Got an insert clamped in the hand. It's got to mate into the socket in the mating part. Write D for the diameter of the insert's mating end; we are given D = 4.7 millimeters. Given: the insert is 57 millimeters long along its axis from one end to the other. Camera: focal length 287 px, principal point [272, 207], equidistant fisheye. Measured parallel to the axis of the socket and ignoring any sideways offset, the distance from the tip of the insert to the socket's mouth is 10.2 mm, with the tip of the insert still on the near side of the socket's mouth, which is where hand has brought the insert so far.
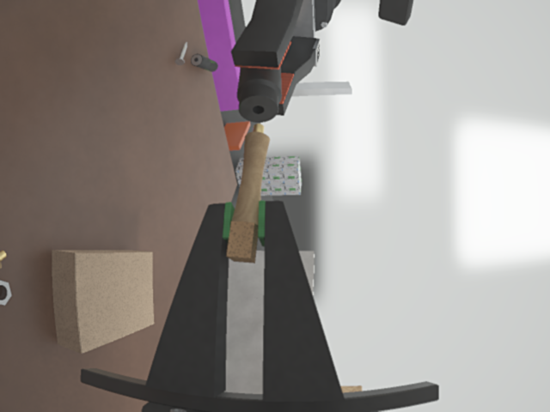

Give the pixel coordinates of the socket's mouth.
[258, 109]

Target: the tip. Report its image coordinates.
[259, 126]

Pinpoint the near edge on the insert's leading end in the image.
[259, 123]

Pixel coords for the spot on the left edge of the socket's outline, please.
[252, 109]

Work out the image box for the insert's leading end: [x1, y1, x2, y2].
[253, 123, 264, 129]

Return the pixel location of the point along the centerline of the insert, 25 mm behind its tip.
[251, 177]

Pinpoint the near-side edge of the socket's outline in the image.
[258, 105]

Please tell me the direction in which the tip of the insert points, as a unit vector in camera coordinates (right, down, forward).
[0.09, -0.93, 0.35]

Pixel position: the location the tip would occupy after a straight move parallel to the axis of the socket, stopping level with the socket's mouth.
[259, 110]

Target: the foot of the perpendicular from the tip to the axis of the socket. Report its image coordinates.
[257, 126]

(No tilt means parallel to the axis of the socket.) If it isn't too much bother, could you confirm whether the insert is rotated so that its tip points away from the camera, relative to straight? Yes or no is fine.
No

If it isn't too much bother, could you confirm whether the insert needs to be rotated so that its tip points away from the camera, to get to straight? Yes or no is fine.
Yes

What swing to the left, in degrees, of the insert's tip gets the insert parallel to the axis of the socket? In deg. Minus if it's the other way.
+5

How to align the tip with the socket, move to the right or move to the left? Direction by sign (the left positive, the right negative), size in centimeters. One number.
+0.06

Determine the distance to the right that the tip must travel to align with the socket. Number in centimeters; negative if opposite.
-0.06
